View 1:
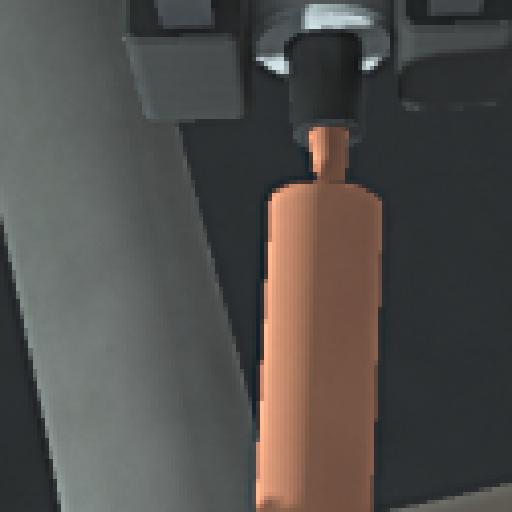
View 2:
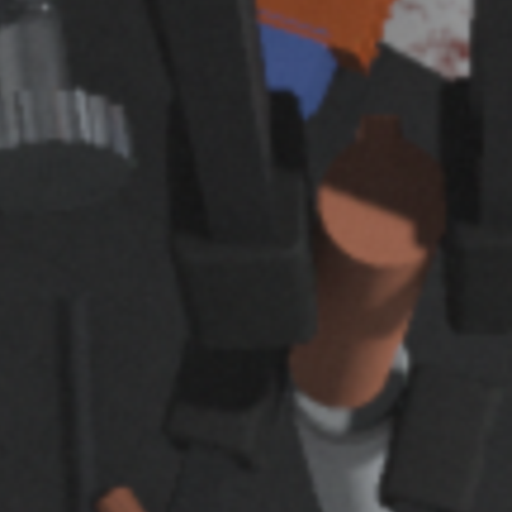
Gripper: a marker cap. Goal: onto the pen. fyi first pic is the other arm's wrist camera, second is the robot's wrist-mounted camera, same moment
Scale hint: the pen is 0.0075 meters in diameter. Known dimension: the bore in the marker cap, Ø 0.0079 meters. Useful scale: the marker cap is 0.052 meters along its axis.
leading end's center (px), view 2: [339, 361]
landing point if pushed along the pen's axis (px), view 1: [326, 183]

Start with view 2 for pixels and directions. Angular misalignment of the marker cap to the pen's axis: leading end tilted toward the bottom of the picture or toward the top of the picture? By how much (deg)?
down, 1 degree
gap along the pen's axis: 2 mm
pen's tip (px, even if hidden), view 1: [332, 194]

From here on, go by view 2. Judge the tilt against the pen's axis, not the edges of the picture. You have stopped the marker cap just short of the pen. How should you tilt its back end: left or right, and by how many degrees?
Left, 6°

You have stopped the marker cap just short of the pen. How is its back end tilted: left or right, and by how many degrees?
Right, 6°
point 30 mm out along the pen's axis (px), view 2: [330, 259]
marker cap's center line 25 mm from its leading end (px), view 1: [315, 470]
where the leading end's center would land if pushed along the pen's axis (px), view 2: [339, 365]
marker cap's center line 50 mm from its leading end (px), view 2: [383, 209]
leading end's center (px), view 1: [327, 200]

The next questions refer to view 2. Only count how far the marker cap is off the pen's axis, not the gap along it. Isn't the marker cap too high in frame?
No

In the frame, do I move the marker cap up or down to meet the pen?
up
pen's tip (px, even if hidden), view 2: [341, 338]

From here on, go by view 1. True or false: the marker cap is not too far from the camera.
True

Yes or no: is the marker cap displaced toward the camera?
Yes

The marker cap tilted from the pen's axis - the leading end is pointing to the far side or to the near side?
near side
